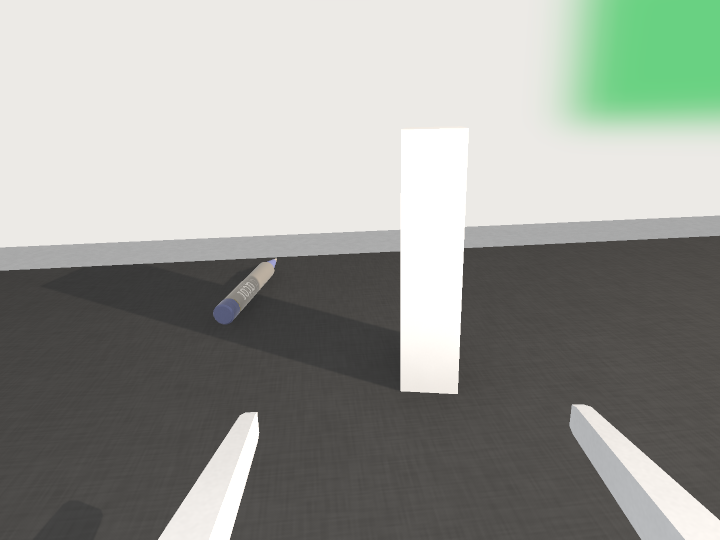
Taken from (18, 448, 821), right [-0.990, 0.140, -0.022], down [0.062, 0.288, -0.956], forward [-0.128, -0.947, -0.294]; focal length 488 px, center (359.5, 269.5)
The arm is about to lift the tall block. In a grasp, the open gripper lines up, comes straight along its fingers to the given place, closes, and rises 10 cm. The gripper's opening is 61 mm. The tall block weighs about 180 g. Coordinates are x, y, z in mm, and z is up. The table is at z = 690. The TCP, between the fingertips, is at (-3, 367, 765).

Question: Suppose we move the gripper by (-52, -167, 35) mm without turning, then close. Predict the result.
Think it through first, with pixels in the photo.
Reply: Open fingertips: (373, 162) and (493, 160)
Their height above the table: 110 mm
Way in: clear.
The fingers overlap it by 42 mm from their tips.
Width at the pads: 32 mm
Once gripped, the pads press on it head-on.
Weight: about 180 g
Center of mass: (431, 256)
The pads can hold that.
Answer: It's held firmly, and lifts cleanly.

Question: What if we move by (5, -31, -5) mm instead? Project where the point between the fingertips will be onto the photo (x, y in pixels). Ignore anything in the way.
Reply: (364, 369)

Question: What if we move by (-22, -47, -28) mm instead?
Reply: (447, 403)

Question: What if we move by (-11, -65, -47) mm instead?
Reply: (397, 425)

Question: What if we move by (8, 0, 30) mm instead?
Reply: (370, 276)

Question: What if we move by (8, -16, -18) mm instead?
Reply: (365, 448)

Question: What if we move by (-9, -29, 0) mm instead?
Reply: (420, 348)

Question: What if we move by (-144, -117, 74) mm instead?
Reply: (685, 68)

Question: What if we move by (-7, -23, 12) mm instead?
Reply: (418, 315)
